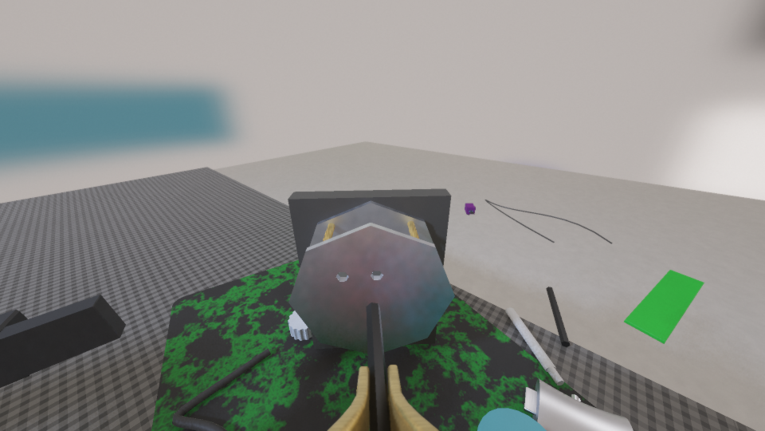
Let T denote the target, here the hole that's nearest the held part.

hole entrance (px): (376, 275)
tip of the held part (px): (373, 307)
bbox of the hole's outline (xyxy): [371, 271, 382, 279]
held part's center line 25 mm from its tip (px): (375, 351)
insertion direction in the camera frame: [-0.05, -0.42, 0.91]
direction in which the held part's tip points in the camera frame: [-0.09, -0.41, 0.91]
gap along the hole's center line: 28.5 mm
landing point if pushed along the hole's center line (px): (372, 272)
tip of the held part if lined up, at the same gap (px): (377, 310)
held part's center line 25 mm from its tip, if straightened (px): (373, 351)
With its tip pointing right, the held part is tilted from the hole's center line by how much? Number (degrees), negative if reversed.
-2
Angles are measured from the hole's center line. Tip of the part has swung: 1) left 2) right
1
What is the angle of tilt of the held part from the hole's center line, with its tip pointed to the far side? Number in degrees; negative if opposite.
0
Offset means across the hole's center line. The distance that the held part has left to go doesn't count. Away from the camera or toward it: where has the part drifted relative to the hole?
Toward it
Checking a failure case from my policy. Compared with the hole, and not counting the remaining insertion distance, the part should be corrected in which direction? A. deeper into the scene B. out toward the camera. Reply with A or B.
A
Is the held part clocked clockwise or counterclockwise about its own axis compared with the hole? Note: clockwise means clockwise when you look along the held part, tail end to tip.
clockwise
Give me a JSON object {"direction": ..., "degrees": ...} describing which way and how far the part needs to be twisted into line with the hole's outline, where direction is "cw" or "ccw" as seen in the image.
{"direction": "ccw", "degrees": 15}
